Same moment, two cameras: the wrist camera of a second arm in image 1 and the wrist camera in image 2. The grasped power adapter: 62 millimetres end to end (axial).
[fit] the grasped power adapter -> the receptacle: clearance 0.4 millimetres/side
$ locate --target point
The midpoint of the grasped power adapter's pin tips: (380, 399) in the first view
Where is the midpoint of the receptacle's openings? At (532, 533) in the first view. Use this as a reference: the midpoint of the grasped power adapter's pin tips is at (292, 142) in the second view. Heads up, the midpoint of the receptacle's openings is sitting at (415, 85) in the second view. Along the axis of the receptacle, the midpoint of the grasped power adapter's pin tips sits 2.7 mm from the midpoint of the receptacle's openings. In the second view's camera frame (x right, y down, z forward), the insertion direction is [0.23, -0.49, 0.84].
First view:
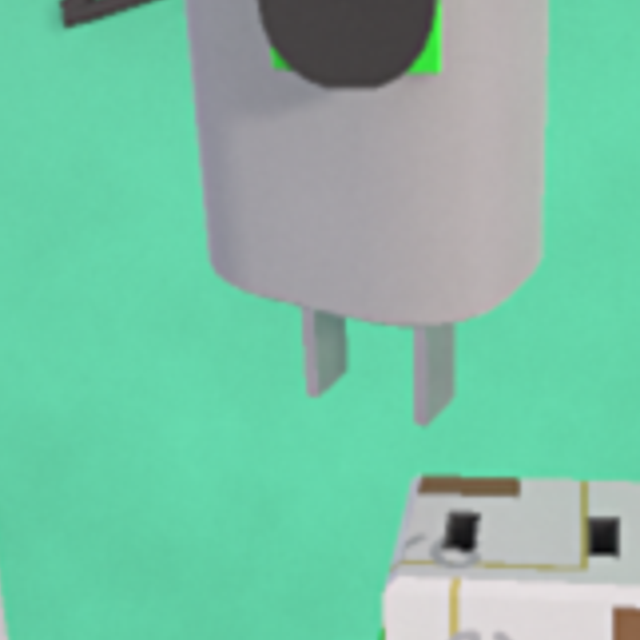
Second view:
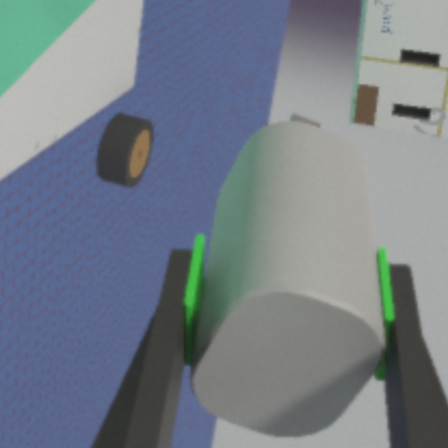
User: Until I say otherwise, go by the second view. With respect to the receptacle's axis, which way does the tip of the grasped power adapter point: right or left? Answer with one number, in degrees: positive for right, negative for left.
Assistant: -9

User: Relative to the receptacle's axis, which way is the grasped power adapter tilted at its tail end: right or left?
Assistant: right

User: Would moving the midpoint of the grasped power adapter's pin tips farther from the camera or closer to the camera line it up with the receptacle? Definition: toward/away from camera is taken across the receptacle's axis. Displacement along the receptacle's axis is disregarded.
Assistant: closer

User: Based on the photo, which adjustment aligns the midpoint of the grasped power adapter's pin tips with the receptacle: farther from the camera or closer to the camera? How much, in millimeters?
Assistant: closer, 18.8 mm

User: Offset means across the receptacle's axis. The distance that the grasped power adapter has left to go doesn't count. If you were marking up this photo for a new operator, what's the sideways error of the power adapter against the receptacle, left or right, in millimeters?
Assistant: Left, 22.2 mm

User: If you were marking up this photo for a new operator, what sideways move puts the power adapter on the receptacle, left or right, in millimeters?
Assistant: Right, 22.2 mm

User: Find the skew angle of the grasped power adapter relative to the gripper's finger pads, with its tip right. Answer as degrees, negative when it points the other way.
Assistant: 0

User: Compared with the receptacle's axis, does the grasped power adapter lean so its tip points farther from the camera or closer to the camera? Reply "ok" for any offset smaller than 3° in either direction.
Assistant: ok

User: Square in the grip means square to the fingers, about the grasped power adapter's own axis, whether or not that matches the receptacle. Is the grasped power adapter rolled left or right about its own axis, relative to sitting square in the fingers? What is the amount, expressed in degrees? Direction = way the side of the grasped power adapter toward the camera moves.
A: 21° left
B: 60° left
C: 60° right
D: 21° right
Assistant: D

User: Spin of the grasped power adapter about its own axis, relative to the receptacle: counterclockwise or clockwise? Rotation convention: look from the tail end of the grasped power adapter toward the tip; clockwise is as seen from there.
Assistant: clockwise
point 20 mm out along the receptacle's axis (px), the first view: (536, 323)
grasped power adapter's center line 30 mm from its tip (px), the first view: (371, 128)
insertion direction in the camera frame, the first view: [-0.01, 0.93, 0.36]
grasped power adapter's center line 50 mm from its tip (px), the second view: (286, 313)
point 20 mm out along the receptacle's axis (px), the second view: (409, 139)
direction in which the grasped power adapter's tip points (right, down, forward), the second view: [0.07, -0.50, 0.86]
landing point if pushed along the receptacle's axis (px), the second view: (294, 135)
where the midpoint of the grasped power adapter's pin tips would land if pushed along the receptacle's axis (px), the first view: (380, 422)

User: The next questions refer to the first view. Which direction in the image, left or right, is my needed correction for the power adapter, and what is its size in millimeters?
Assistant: Right, 14.6 mm

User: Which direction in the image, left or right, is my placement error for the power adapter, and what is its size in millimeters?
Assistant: Left, 14.6 mm
